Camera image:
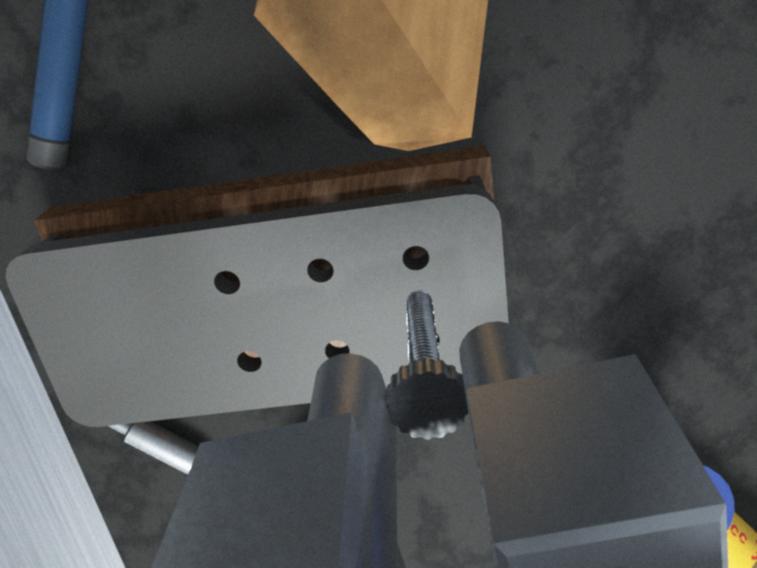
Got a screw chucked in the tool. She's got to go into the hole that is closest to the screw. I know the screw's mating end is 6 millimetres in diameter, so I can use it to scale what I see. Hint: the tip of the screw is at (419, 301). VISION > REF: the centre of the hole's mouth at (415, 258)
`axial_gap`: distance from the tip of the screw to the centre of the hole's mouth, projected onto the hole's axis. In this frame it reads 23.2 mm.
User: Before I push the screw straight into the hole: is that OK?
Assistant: Yes. It's lined up and straight, so slide it straight in.
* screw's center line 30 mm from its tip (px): (425, 378)
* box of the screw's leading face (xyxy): [406, 289, 432, 312]
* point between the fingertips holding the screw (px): (426, 386)
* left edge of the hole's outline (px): (402, 259)
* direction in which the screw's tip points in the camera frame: [0.01, -0.44, 0.90]
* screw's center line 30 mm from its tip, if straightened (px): (425, 378)
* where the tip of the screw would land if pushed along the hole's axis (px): (415, 258)
